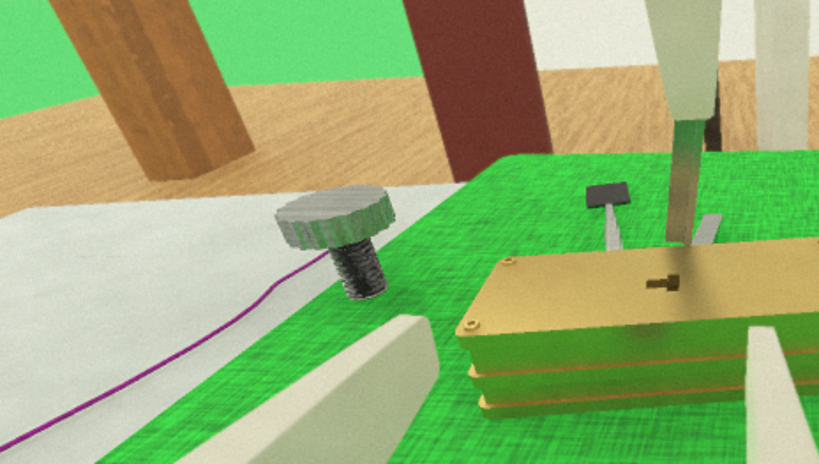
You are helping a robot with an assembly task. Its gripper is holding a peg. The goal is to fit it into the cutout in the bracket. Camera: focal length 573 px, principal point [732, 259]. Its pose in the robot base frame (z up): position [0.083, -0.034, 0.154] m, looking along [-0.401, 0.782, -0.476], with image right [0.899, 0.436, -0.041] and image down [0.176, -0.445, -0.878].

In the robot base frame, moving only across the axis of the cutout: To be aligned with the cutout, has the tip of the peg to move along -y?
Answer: yes
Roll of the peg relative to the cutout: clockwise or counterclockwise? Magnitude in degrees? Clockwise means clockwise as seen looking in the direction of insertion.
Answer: Hard to tell from this view: probably between 14 degrees clockwise and 15 degrees counterclockwise. A closer look or another angle would help.
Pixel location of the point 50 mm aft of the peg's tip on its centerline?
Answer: [687, 137]
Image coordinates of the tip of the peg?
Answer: [678, 239]
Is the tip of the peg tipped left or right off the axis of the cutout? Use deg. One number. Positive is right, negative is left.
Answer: -9
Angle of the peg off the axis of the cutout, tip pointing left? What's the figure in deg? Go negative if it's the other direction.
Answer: 9
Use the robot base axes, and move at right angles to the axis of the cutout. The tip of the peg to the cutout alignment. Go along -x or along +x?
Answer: +x
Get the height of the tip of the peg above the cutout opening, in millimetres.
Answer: 2 mm
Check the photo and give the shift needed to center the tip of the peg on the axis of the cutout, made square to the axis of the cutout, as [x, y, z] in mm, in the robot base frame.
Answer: [12.0, -32.5, 0.0]
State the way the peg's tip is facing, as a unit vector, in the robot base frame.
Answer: [-0.23, 0.07, -0.97]
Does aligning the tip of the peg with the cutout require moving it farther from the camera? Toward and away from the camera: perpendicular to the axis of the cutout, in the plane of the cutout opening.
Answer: no
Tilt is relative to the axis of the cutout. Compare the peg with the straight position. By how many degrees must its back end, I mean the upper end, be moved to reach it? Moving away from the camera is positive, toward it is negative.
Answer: +11°
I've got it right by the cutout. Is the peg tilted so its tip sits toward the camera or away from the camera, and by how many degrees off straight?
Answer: Tip away from the camera, 11°
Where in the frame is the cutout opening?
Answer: [662, 283]
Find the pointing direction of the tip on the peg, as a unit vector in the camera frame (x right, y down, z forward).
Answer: [-0.14, 0.78, 0.61]
